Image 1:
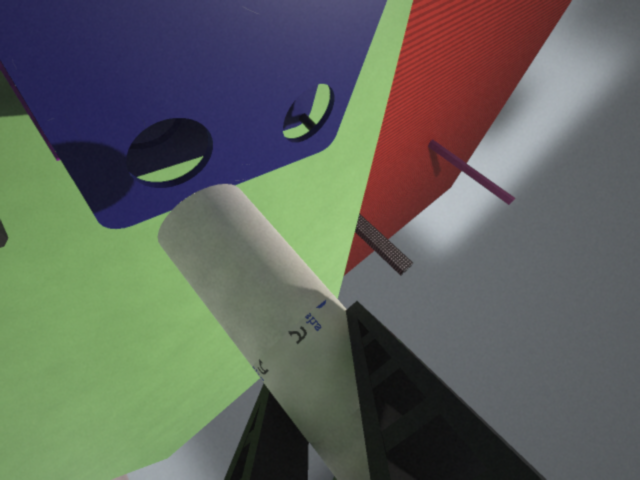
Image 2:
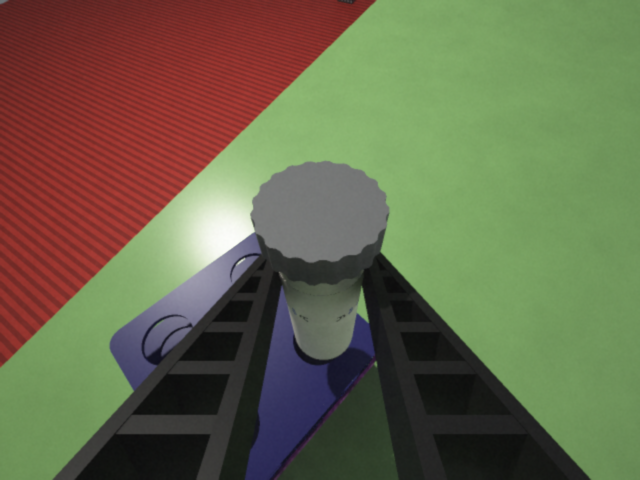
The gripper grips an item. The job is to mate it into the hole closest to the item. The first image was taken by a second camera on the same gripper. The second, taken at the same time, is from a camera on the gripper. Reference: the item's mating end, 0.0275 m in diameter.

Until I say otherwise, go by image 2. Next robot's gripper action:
Swing the item's rear end 3.4° to the near side, pivoting on its tip. Move the item 3.0 mm left and 3.4 mm to the far side. Then guide it straight in.
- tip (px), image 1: x=202, y=216
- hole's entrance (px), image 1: x=173, y=155
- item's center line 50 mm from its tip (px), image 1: x=313, y=351
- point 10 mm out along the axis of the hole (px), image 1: x=189, y=176
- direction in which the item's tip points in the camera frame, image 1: [-0.66, -0.72, 0.21]
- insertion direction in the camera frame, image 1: [-0.63, -0.73, 0.26]
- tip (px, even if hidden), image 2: x=323, y=330
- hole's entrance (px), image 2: x=318, y=338
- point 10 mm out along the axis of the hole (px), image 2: x=317, y=333
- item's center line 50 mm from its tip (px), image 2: x=322, y=278
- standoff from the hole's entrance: 25.9 mm
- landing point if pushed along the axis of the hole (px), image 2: x=323, y=344
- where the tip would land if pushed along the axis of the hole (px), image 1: x=159, y=159
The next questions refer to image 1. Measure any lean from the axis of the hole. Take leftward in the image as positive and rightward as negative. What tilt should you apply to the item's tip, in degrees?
-2.4°
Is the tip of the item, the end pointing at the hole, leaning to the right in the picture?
No
